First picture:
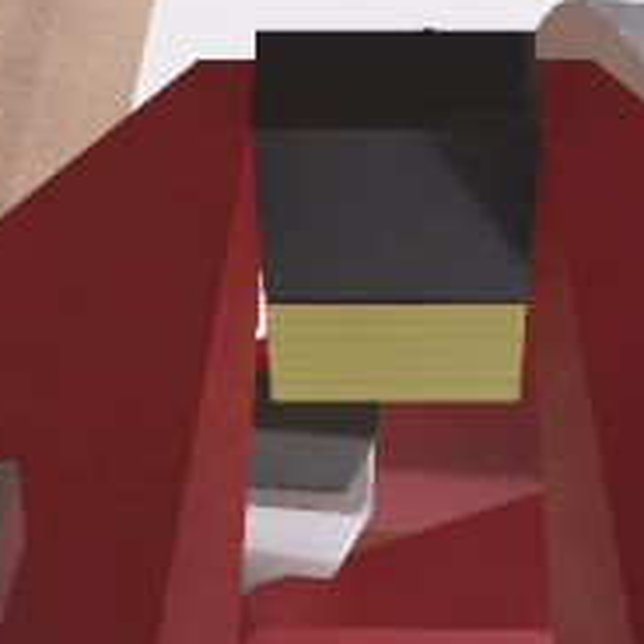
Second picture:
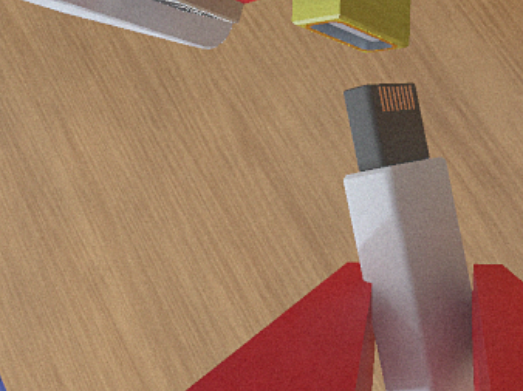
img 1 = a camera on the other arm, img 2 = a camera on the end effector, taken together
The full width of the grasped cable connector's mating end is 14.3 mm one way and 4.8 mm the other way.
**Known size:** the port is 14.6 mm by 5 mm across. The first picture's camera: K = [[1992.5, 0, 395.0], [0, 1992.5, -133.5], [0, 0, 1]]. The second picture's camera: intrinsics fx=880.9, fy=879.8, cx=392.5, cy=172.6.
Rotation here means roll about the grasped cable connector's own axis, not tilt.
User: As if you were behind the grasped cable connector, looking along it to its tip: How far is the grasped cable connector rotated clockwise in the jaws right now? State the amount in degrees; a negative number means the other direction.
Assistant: -29
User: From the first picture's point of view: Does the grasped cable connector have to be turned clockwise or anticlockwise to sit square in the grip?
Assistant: Anticlockwise
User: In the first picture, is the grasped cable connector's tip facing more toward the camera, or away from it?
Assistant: Toward
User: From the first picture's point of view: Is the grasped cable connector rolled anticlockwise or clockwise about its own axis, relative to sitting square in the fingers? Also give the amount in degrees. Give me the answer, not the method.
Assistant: Clockwise, 29°
